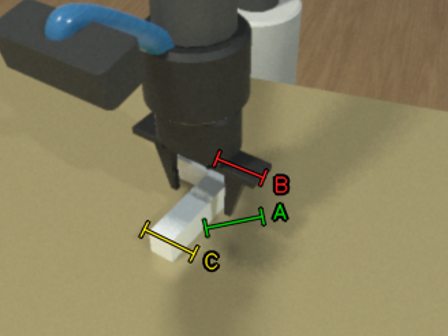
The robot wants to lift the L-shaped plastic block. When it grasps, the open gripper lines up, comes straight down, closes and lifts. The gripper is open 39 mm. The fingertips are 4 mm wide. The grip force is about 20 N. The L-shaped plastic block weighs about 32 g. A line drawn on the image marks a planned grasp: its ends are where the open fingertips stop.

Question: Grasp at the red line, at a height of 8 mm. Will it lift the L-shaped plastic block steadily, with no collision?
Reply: No
